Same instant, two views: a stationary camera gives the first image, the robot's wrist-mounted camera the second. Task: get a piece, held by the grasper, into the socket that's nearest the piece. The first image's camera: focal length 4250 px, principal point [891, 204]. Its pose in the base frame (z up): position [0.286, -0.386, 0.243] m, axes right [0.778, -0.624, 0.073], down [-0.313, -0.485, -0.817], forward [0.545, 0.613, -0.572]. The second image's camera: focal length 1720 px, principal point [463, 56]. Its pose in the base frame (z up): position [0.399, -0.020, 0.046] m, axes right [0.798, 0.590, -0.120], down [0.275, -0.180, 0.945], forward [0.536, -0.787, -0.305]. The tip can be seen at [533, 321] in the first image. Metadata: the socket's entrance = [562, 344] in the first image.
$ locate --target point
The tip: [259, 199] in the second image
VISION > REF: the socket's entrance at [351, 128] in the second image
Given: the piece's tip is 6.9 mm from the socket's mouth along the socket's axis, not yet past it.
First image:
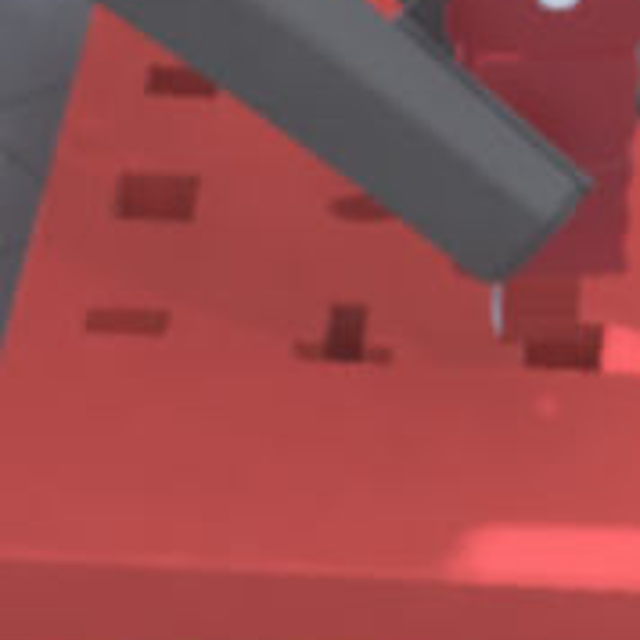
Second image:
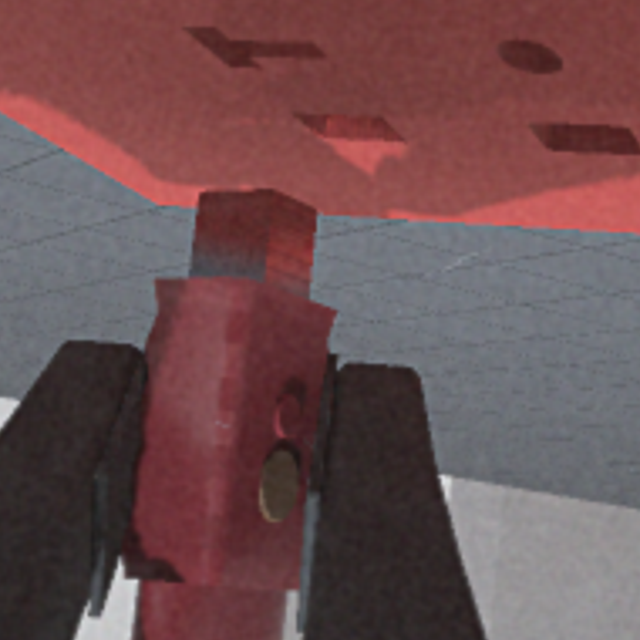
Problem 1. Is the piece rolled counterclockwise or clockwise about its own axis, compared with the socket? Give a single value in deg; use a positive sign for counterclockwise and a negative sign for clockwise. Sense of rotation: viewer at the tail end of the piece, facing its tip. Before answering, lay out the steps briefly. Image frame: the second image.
Across its tip, its midline runs from [222, 200] to [296, 198]
Matched to the socket, that would run from [219, 199] to [299, 200]
So it's rolled about 9° counterclockwise
=> 9
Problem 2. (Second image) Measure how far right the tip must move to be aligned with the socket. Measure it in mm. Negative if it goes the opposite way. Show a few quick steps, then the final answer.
Tip at [259, 199], socket at [351, 128]
Gap along the axis ≈ 6.9 mm
Pushed straight in, it lands at [272, 117]
Its miss has a component of 79.8 px left
Scale that way ≈ 12.33 px/mm
Offset = 79.8 / 12.33 = 6.5 mm
=> 6.5
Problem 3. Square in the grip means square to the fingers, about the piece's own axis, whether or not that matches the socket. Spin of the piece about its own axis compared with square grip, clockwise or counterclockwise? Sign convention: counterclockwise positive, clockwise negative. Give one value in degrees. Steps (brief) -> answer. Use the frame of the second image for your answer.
Across its tip, its midline runs from [222, 200] to [296, 198]
Square in the fingers, that would run from [215, 196] to [302, 203]
So it's rolled about 28° counterclockwise
=> 28
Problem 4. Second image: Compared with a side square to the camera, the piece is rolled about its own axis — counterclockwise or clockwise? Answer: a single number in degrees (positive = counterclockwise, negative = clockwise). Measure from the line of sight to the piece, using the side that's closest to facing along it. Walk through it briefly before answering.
Across its tip, its midline runs from [222, 200] to [296, 198]
Square to the camera, that would run from [215, 195] to [302, 204]
So it's rolled about 32° counterclockwise
=> 32
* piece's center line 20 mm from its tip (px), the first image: [544, 129]
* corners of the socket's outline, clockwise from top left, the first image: [524, 317], [605, 322], [601, 371], [519, 366]
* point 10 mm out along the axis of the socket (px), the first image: [565, 254]
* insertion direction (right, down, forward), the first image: [-0.07, 0.82, 0.57]
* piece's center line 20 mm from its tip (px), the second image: [231, 454]
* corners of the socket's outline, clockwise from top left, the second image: [293, 113], [380, 117], [407, 143], [324, 139]
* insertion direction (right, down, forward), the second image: [0.12, -0.94, 0.31]
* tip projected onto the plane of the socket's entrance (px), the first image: [531, 383]
